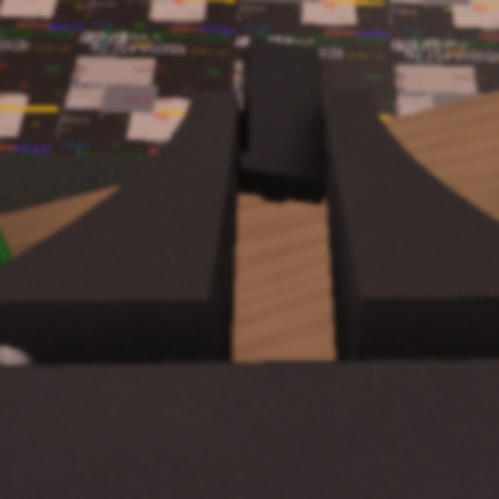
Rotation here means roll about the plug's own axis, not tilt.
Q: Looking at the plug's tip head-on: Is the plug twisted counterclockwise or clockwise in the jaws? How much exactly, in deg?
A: 16 degrees counterclockwise
